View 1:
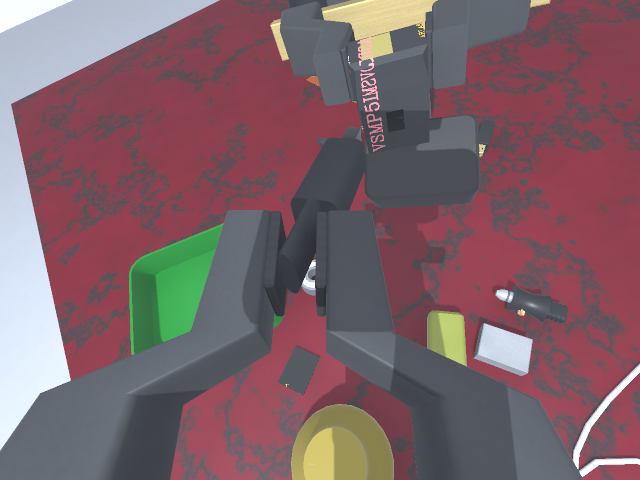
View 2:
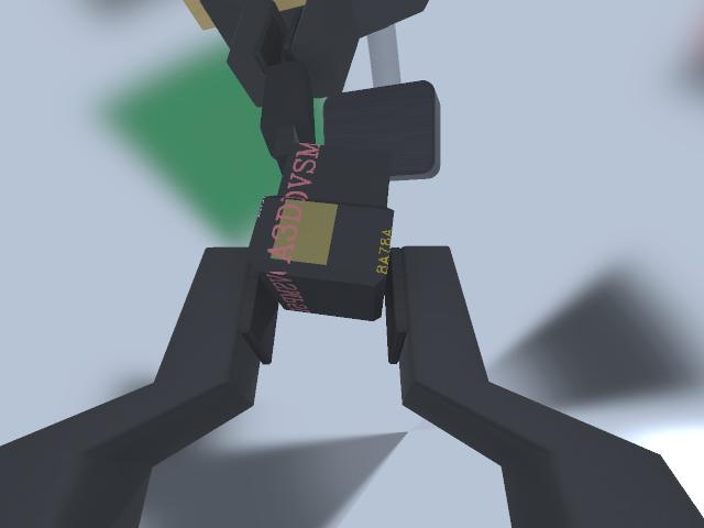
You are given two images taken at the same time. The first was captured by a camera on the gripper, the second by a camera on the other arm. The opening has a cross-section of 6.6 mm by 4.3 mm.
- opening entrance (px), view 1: (395, 121)
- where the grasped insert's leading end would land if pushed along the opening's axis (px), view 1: (354, 133)
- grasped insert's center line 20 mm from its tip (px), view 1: (333, 180)
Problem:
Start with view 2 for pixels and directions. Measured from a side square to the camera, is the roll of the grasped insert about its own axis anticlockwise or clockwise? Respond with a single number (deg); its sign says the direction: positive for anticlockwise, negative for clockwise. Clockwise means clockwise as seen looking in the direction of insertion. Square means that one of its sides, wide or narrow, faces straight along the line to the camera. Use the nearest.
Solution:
-17
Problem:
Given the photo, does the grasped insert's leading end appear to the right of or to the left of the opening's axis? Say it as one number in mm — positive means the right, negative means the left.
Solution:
-11
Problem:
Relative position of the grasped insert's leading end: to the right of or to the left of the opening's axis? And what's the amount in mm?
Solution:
left, 11 mm
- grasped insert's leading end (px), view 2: (288, 166)
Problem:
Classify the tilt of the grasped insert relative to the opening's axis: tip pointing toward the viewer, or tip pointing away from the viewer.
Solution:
toward
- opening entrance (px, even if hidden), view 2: (344, 181)
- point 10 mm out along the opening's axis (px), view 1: (399, 148)
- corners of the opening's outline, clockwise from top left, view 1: (386, 113), (403, 109), (404, 129), (388, 132)
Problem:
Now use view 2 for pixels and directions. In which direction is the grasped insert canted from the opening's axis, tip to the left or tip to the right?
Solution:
right
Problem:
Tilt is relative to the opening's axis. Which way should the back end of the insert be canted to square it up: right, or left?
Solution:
It should be canted right.
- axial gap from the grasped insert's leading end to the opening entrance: 1 mm
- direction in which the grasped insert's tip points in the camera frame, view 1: [0.31, -0.71, 0.63]
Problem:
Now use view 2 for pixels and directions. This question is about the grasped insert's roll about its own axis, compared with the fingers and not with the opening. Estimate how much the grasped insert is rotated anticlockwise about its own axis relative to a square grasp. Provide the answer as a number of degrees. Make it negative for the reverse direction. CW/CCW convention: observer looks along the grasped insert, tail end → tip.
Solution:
7
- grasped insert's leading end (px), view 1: (354, 136)
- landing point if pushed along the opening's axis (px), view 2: (286, 171)
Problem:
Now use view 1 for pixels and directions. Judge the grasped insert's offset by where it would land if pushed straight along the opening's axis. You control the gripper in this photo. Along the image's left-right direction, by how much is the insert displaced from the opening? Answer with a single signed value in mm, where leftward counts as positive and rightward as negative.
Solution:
+11 mm
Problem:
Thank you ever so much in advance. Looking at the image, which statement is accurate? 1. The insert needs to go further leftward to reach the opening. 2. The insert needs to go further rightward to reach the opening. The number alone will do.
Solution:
2
